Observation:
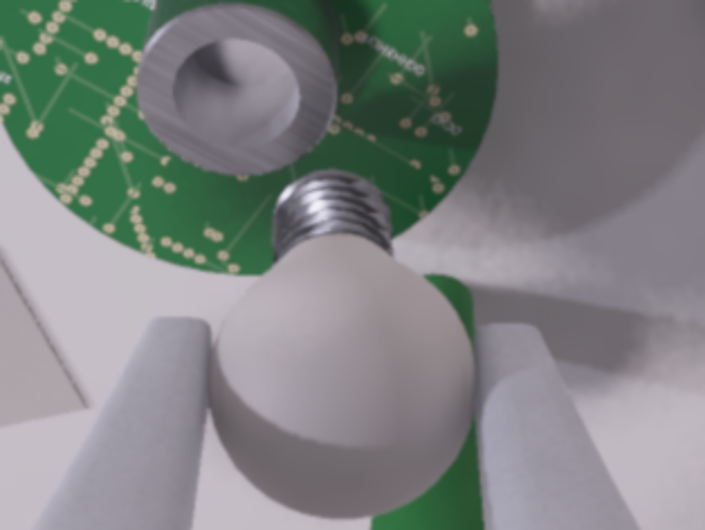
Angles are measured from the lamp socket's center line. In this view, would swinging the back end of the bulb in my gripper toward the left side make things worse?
No
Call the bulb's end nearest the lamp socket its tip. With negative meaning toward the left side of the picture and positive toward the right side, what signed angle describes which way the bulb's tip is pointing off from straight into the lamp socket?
-3°
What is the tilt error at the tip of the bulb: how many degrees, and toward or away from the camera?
4° away from the camera
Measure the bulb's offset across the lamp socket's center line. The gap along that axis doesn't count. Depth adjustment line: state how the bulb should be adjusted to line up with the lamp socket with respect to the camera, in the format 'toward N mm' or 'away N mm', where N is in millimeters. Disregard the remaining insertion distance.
toward 10.3 mm
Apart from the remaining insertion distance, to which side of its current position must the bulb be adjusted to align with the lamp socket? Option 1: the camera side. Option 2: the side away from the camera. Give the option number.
1
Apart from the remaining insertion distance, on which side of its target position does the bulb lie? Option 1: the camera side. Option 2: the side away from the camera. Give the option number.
2
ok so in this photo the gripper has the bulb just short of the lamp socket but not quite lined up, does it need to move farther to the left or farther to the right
farther to the left
